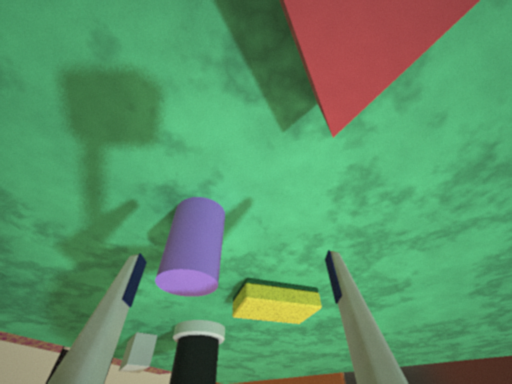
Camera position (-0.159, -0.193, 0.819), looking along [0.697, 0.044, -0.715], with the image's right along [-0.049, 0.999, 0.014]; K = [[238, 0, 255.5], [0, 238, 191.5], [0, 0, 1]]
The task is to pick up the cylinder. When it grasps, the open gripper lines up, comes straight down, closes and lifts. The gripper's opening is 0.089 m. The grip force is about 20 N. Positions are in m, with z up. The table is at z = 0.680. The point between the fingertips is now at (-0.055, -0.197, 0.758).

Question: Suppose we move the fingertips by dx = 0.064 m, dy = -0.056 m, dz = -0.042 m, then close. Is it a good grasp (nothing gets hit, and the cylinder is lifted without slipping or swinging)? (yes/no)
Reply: yes

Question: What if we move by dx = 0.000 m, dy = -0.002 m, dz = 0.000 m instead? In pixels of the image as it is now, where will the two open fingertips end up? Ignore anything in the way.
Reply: (141, 257) and (323, 254)

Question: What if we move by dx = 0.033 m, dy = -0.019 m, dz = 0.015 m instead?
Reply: (117, 314) and (282, 311)

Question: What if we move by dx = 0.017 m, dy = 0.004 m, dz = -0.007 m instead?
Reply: (164, 261) and (323, 259)

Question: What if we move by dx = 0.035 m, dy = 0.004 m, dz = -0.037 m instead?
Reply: (180, 236) and (307, 234)

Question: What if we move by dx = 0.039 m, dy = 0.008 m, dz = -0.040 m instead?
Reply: (188, 237) and (310, 235)

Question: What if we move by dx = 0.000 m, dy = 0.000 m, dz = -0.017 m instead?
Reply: (154, 229) and (319, 226)

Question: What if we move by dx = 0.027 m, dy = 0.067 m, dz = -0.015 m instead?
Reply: (272, 260) and (414, 258)
